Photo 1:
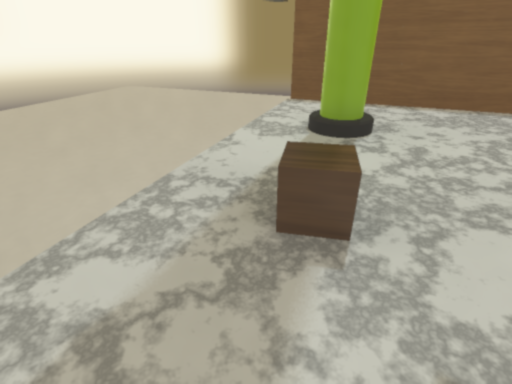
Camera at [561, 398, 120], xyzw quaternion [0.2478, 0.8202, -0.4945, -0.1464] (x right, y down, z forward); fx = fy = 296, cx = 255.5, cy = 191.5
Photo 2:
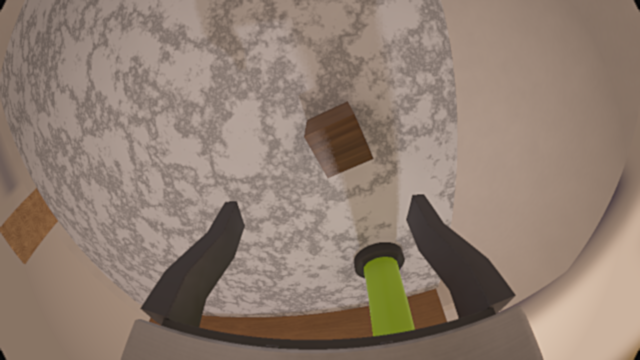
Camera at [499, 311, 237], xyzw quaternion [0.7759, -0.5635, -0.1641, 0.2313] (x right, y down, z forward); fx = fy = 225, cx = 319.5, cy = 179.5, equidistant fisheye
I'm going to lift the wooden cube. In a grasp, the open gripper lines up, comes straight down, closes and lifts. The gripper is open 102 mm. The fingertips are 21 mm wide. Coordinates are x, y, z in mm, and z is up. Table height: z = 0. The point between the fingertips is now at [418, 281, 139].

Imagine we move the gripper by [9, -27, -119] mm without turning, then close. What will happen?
It's held firmly, and lifts cleanly.

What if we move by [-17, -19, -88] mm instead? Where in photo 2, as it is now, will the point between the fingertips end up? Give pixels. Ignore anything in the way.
[336, 169]

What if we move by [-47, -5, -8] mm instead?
[310, 251]

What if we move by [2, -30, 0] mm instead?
[372, 221]

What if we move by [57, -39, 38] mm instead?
[468, 190]
